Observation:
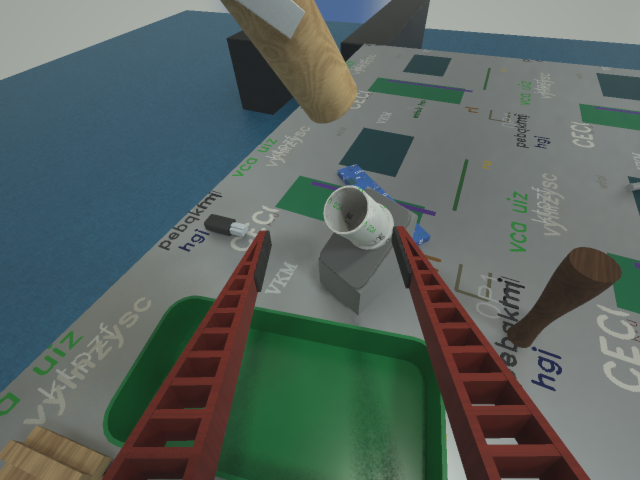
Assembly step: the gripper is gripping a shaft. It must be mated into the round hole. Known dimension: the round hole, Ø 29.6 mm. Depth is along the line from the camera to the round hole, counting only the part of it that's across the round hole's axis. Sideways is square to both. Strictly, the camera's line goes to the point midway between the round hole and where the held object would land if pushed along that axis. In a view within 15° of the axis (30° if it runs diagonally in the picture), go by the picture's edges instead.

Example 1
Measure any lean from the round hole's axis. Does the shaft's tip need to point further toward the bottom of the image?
No

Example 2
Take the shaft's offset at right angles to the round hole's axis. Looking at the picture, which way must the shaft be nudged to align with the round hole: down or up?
Down

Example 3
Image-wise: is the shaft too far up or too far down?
Too far up

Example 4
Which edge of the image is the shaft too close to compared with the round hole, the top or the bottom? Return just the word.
top
